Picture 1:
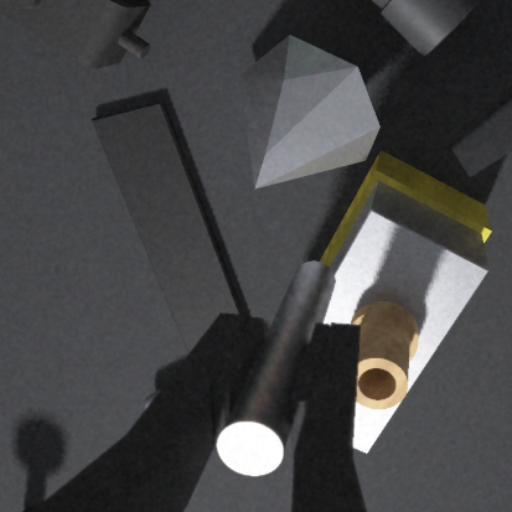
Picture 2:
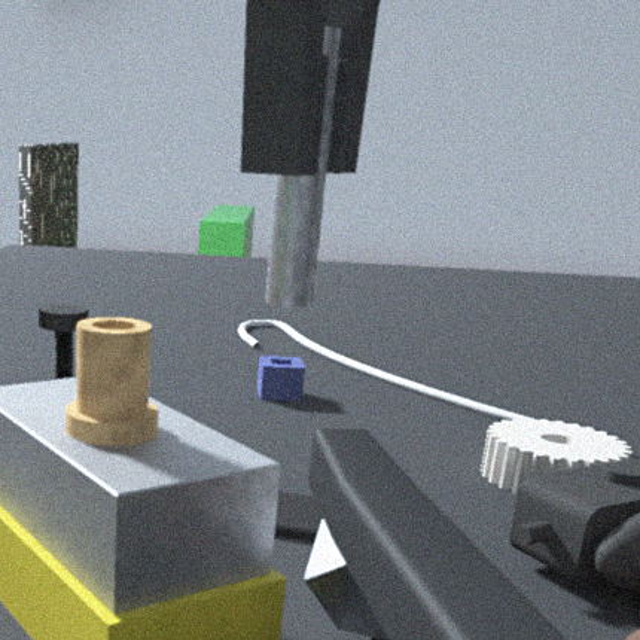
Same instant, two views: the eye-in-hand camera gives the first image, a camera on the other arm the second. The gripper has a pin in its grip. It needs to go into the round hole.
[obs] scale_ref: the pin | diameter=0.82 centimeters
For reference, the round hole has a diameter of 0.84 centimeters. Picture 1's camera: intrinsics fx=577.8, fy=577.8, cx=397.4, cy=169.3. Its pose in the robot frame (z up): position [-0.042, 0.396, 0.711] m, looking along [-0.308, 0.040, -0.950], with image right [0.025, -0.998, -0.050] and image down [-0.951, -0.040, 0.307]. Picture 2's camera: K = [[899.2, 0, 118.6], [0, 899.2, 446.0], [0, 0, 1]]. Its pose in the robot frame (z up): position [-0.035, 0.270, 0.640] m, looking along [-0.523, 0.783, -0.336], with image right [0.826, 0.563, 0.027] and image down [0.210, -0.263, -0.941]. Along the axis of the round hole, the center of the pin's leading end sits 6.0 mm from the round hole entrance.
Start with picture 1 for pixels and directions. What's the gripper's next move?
Move the pin 17.4 mm right and 25.4 mm farther from the camera. Then push it straight in.

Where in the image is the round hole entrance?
(377, 384)

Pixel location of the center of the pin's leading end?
(314, 279)

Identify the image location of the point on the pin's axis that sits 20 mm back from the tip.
(292, 340)

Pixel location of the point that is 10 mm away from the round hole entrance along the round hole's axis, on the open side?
(373, 416)

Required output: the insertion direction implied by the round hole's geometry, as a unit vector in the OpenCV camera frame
[0.05, -0.31, 0.95]

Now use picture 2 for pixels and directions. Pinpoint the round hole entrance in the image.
(114, 325)

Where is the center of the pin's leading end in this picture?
(289, 302)

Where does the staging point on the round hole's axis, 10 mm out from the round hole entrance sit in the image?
(115, 269)

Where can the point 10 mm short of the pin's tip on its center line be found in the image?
(294, 244)

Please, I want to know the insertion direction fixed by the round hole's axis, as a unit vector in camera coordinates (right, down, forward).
[-0.03, 0.94, 0.34]

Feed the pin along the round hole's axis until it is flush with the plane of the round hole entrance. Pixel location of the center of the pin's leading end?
(286, 336)

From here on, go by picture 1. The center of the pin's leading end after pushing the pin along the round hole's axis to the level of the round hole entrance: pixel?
(320, 265)
